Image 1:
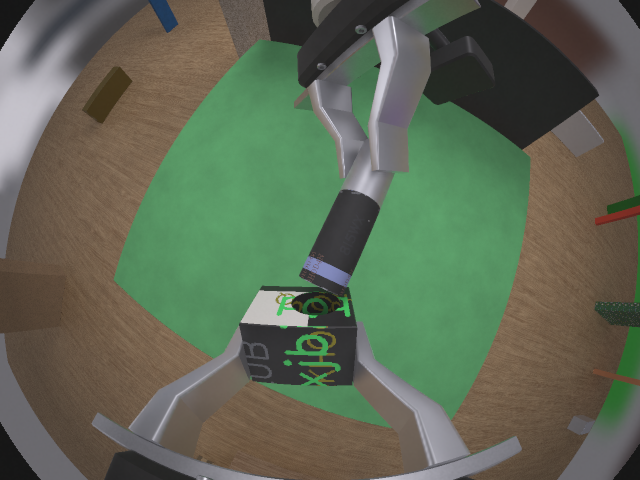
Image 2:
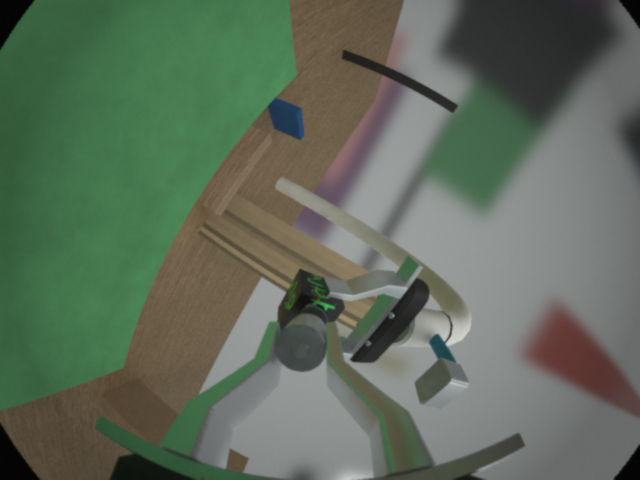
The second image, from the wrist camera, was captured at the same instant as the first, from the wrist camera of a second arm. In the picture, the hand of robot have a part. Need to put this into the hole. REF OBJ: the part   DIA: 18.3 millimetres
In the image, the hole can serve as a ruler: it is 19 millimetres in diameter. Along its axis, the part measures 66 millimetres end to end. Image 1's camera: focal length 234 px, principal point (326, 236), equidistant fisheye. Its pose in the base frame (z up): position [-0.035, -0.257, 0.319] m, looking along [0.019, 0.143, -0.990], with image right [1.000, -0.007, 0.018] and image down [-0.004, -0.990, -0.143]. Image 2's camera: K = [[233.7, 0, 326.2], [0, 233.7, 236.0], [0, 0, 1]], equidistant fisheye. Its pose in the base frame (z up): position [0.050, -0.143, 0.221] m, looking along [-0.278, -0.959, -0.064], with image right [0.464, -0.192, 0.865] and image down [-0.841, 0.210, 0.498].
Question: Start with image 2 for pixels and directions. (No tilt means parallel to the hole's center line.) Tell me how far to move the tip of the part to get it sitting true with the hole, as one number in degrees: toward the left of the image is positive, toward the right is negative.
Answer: 5.0°
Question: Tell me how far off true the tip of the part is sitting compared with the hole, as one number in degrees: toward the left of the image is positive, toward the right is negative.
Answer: -5.0°
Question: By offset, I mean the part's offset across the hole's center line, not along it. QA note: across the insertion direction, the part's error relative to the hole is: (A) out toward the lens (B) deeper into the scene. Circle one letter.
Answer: A
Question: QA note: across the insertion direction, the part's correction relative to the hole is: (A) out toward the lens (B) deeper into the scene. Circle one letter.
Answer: B
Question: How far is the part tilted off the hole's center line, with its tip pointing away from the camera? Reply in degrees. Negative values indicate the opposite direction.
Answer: 33.8
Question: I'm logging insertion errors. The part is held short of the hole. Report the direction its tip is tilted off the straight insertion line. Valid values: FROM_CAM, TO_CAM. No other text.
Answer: FROM_CAM
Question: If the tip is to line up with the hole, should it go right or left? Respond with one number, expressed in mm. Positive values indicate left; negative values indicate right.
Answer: 0.0
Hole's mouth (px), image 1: (315, 302)
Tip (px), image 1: (320, 286)
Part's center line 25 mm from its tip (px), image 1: (347, 228)
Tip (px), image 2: (312, 319)
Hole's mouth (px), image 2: (312, 315)
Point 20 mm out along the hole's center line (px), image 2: (315, 337)
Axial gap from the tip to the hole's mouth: 6.2 mm
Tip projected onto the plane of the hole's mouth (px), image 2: (311, 313)
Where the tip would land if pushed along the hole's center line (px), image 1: (320, 301)
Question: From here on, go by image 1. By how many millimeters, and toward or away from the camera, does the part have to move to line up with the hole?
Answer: 1.1 mm toward the camera.
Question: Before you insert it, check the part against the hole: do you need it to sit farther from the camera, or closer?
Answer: Closer
